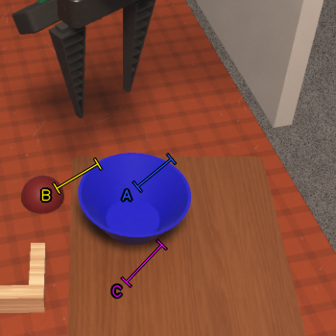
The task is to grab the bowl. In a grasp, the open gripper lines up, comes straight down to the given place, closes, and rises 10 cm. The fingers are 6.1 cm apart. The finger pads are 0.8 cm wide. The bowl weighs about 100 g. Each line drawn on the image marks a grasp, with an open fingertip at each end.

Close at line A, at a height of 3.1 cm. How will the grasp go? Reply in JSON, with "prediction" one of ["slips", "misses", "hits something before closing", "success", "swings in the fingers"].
{"prediction": "swings in the fingers"}
